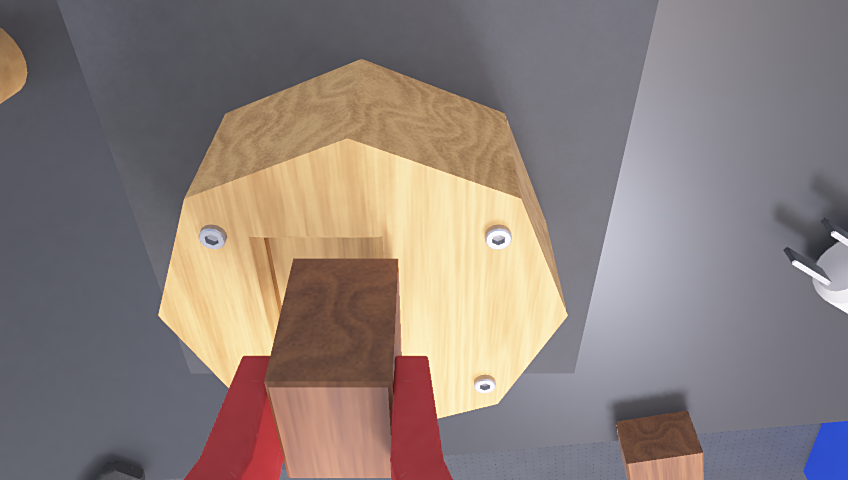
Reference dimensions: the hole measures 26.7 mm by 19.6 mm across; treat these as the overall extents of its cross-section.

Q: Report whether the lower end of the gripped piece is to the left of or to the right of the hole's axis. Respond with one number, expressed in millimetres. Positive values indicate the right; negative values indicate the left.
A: 5.3
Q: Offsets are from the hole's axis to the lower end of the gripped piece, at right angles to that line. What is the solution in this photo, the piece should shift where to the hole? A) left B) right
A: A
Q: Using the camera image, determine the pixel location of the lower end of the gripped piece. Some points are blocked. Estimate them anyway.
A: (351, 307)
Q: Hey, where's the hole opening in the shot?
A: (324, 298)
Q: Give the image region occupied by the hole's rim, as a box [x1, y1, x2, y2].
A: [261, 244, 378, 344]
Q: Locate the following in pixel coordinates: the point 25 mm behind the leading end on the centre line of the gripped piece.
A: (337, 420)
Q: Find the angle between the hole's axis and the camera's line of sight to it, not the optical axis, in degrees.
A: 46°
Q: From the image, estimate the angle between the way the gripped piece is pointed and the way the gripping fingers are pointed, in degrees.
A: 0°
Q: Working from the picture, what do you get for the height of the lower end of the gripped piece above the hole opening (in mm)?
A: 2.2 mm
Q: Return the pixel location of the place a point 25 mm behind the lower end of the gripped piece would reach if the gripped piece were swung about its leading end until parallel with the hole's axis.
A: (337, 420)
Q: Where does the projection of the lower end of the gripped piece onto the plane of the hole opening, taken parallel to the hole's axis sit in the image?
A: (352, 298)
